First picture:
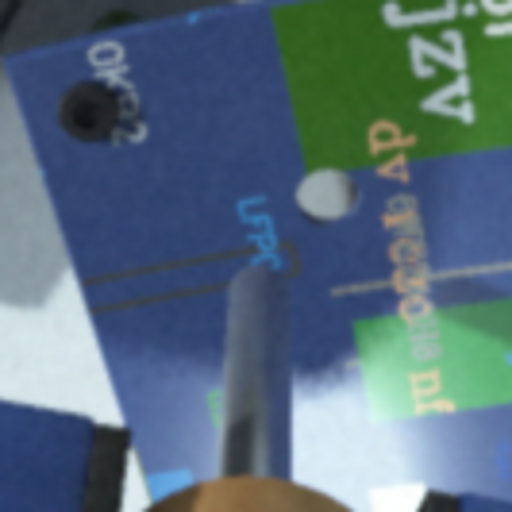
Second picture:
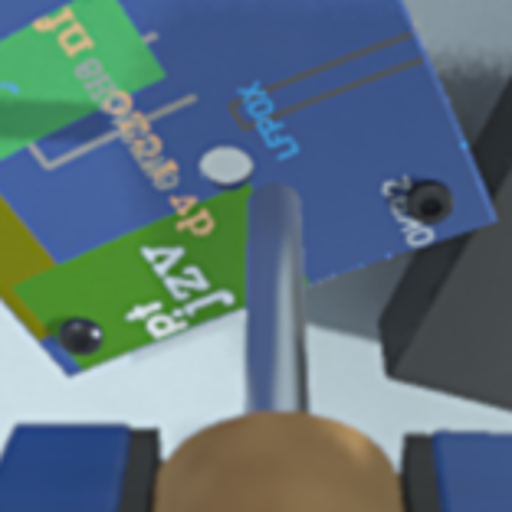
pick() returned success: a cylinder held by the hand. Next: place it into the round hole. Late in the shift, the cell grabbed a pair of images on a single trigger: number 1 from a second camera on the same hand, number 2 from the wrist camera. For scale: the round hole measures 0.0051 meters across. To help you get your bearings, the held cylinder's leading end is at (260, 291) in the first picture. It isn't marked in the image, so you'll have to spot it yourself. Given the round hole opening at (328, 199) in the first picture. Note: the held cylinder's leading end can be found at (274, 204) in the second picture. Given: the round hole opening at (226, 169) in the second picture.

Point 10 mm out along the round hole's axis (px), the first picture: (332, 255)
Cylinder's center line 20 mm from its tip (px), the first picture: (254, 452)
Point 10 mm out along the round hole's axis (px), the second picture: (222, 227)
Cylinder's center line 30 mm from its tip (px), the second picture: (277, 466)
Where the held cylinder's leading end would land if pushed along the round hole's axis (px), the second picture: (273, 138)
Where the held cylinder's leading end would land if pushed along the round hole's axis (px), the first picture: (262, 224)

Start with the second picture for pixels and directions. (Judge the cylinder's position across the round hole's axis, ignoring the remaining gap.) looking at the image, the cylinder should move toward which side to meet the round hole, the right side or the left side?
the left side

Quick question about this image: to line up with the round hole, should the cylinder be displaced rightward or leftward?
It should be displaced leftward.

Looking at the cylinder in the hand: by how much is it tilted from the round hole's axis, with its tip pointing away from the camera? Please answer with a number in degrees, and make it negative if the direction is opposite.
0.0

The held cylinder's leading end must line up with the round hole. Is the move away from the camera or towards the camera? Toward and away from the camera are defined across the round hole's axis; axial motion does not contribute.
Away

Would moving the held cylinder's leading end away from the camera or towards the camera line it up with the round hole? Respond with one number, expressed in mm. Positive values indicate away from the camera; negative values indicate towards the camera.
3.7
